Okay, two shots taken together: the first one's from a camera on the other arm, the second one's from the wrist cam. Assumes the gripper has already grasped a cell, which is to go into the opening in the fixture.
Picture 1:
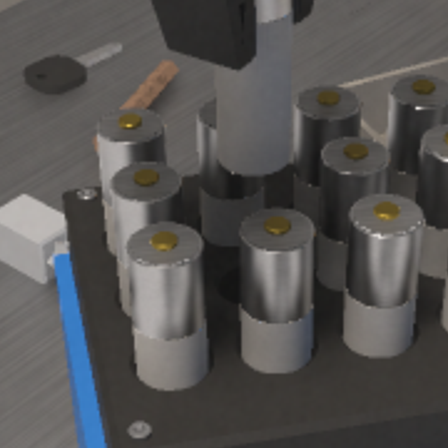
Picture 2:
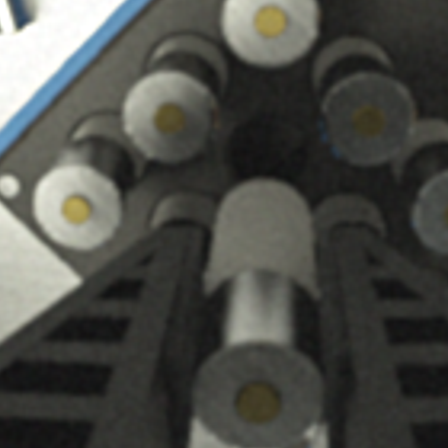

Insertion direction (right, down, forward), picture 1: [-0.01, 0.75, 0.66]
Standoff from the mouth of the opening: 32.0 mm
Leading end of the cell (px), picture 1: (254, 157)
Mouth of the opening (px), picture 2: (268, 156)
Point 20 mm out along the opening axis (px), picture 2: (268, 192)
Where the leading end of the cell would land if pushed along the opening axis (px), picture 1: (254, 284)
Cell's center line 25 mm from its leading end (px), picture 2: (261, 294)
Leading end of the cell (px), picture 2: (263, 223)
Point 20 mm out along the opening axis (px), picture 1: (253, 204)
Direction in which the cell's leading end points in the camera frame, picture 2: [0.00, -0.27, 0.96]
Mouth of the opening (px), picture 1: (253, 281)
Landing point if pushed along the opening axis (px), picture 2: (265, 159)
